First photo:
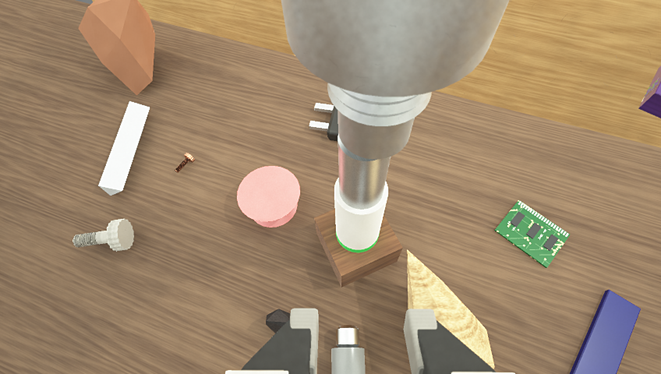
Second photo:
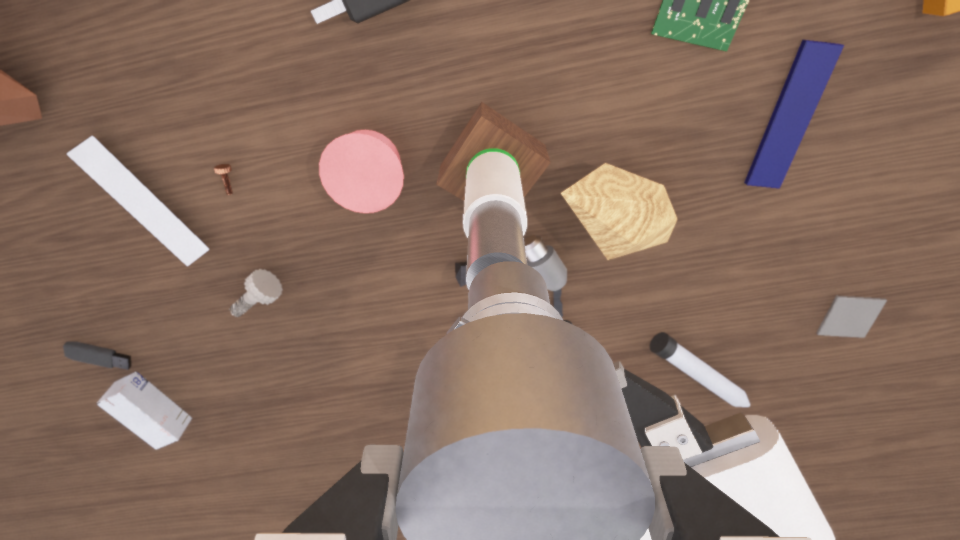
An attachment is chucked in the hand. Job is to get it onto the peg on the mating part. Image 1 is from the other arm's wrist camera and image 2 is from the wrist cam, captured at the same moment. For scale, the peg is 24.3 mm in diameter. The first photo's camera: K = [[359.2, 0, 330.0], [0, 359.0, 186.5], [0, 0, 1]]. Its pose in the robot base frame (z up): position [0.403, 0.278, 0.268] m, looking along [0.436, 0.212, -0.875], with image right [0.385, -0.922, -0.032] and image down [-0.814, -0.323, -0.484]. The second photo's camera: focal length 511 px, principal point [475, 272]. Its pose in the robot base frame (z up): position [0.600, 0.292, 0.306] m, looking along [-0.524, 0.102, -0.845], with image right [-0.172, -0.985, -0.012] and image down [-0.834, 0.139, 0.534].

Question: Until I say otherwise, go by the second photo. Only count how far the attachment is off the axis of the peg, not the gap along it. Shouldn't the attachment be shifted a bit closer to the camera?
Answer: Yes
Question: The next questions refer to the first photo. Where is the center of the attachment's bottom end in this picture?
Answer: [373, 129]
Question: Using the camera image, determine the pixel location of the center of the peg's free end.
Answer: [365, 137]
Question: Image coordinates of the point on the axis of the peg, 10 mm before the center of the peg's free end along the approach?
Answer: [367, 123]
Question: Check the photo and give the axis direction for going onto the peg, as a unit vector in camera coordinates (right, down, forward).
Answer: [0.03, 0.48, 0.87]
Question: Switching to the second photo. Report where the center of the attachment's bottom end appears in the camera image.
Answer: [508, 294]
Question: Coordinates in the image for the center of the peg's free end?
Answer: [497, 279]
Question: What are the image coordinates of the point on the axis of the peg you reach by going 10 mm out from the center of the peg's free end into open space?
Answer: [498, 294]
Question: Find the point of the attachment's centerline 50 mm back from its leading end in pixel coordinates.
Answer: [515, 393]
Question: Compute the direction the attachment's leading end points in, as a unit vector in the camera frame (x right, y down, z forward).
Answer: [0.01, -0.53, 0.85]
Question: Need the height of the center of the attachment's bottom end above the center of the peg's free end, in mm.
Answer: 8.8 mm
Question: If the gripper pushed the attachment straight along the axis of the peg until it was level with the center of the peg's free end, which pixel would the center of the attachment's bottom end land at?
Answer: [507, 281]
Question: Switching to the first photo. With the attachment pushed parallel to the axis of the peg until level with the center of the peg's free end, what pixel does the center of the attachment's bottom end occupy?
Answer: [372, 142]
